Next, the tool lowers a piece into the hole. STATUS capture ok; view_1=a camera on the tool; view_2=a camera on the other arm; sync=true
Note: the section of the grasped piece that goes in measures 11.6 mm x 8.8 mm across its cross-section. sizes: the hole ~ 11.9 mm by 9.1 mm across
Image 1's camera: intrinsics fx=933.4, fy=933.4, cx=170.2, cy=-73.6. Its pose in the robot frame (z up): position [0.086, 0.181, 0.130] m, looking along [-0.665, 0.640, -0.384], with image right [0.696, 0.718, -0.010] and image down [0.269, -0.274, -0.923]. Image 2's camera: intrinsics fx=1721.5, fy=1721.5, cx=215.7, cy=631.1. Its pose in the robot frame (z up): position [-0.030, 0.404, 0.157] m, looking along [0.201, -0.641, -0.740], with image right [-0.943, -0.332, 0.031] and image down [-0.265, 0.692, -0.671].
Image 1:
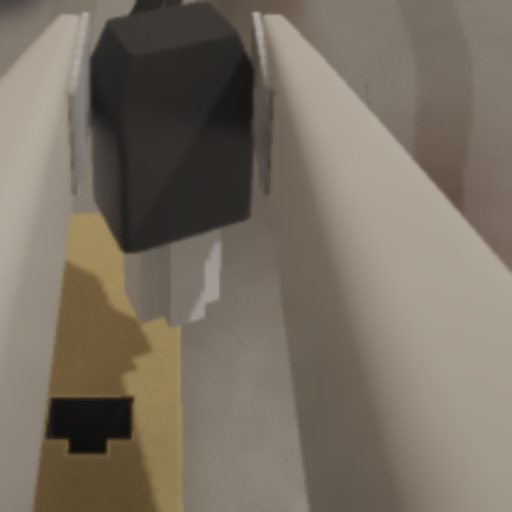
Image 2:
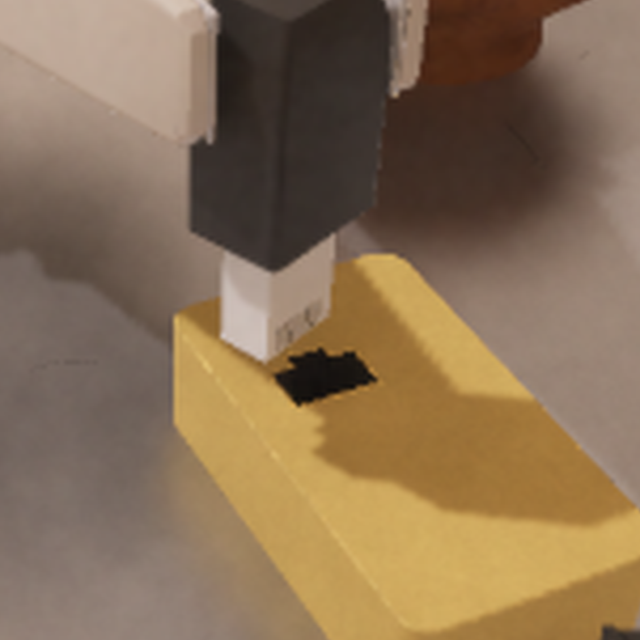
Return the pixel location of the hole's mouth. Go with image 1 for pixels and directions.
(90, 418)
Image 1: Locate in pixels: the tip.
(171, 296)
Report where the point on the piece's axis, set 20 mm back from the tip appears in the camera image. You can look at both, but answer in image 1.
(171, 178)
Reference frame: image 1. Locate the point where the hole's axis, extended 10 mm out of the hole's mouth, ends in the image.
(87, 365)
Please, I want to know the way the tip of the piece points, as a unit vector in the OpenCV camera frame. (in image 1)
[0.00, 0.92, 0.39]
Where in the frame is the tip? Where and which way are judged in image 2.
(275, 328)
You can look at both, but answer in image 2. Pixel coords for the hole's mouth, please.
(325, 378)
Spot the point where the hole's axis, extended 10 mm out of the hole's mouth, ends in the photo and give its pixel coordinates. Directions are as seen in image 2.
(331, 314)
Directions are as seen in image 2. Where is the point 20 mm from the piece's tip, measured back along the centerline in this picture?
(284, 179)
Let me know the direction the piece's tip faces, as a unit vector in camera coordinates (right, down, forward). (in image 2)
[-0.02, 0.67, 0.74]
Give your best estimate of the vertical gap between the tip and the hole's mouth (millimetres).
16.0
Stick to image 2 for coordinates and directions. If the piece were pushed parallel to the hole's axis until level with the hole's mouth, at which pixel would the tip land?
(268, 432)
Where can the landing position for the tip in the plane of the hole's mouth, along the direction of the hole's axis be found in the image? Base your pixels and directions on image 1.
(172, 380)
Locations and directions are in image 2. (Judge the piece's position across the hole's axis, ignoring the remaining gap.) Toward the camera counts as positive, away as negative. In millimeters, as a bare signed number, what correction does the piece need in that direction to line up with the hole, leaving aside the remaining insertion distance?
-11.3
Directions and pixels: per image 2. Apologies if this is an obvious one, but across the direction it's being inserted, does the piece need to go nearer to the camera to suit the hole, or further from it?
further
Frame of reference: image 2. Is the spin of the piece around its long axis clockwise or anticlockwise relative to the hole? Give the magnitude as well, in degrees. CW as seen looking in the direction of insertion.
23° anticlockwise
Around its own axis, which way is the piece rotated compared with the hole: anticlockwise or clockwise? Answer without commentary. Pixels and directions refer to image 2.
Anticlockwise
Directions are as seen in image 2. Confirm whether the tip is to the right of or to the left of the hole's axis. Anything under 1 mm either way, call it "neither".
Left
